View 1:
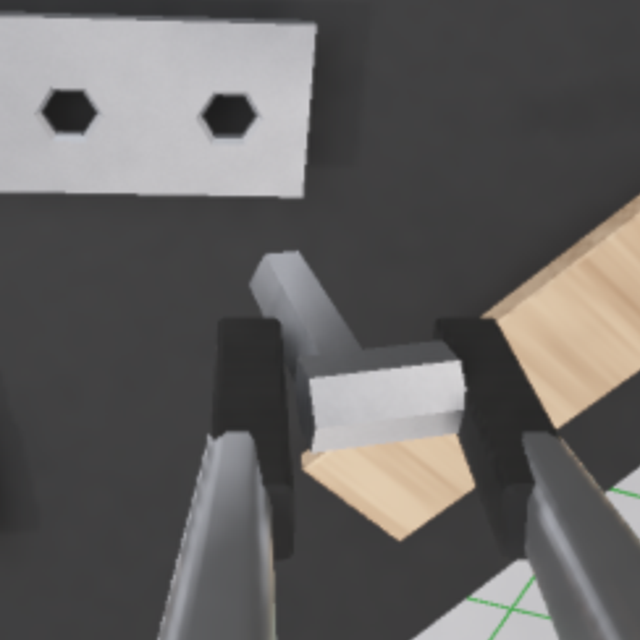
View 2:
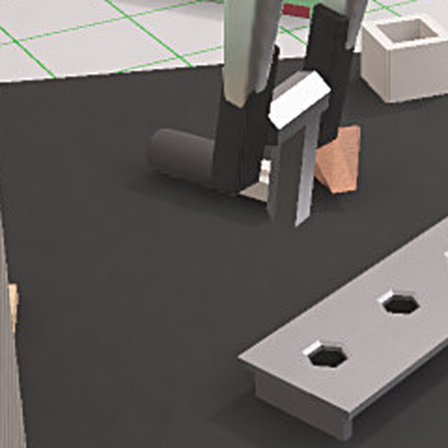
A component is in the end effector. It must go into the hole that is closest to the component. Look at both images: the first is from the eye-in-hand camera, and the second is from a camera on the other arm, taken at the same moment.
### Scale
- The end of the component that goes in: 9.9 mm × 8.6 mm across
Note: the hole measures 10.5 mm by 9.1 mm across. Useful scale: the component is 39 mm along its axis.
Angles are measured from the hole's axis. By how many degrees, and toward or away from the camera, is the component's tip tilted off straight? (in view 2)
15.3 degrees, away from the camera.

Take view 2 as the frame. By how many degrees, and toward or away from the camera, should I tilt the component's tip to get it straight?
15.3 degrees, toward the camera.

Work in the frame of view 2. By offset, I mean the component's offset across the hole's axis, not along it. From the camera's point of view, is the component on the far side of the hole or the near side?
The near side

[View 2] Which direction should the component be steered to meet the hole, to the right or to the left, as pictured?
It should be steered to the right.

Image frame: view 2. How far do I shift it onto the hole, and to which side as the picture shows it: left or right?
8 mm to the right

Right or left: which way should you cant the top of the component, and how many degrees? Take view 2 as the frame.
Left, 5.8 degrees
